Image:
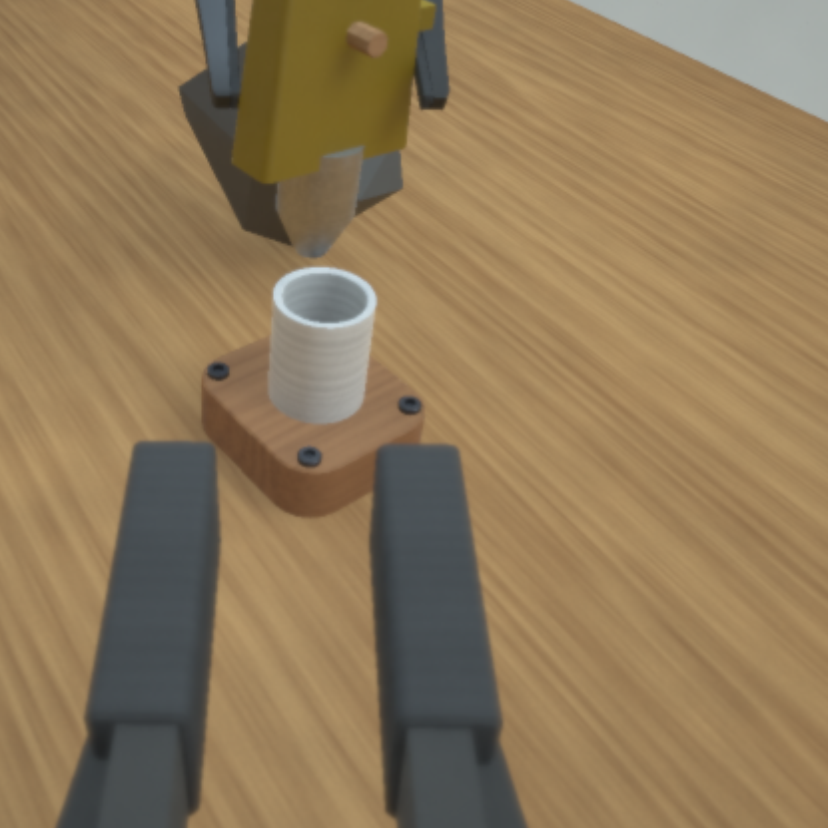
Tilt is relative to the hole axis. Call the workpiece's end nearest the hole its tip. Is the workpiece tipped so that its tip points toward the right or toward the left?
Its tip points toward the left.
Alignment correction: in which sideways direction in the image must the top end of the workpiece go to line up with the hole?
Left
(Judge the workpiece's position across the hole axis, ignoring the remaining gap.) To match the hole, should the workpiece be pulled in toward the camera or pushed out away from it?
Pulled in
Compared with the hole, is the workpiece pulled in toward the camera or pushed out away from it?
Pushed out
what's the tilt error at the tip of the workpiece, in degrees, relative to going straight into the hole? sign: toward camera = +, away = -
+4°
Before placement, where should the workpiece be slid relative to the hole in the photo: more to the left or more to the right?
It should be slid more to the right.
